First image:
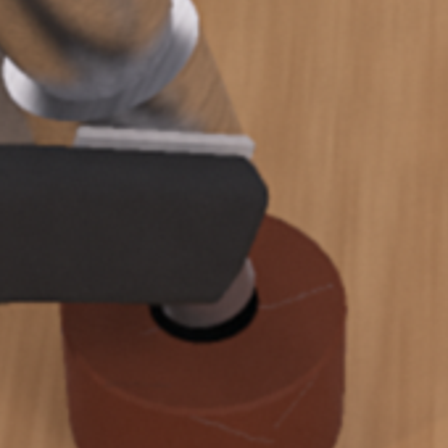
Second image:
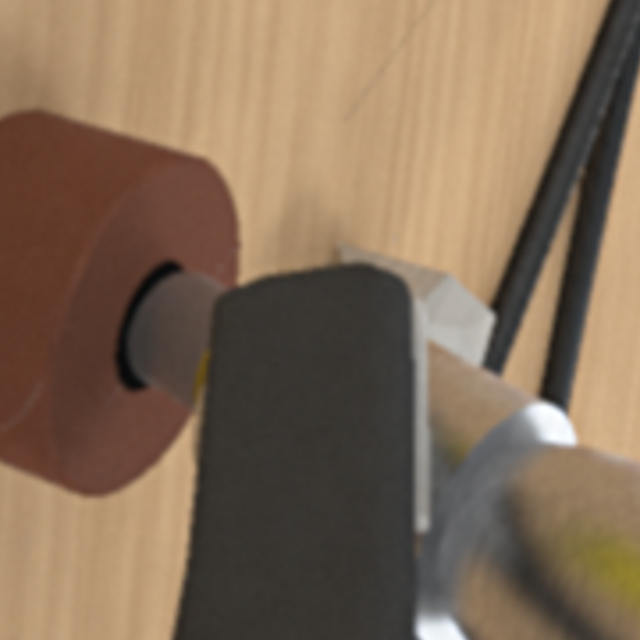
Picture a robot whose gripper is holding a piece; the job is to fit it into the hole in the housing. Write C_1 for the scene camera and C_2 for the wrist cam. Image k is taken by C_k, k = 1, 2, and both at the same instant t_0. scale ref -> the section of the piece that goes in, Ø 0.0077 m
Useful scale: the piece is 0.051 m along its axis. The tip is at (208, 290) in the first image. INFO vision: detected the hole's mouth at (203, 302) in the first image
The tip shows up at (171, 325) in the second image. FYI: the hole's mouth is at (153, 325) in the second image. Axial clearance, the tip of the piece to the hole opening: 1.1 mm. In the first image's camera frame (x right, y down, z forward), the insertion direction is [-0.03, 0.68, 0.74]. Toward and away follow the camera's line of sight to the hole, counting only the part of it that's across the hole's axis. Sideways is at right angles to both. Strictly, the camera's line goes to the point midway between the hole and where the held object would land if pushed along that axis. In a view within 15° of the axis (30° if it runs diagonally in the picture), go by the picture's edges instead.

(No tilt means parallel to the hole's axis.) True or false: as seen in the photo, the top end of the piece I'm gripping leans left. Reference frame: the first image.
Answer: True

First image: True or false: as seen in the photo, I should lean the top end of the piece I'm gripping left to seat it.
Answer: False

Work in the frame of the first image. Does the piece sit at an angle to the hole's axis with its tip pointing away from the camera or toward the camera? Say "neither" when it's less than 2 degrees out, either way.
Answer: neither
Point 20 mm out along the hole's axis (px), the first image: (198, 117)
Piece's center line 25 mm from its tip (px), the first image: (110, 69)
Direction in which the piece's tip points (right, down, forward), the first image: [0.23, 0.63, 0.74]
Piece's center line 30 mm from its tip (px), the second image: (537, 553)
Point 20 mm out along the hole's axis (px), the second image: (430, 423)
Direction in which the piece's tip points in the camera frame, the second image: [-0.71, -0.24, 0.66]
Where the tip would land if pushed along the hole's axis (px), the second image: (157, 320)
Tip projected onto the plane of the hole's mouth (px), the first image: (209, 300)
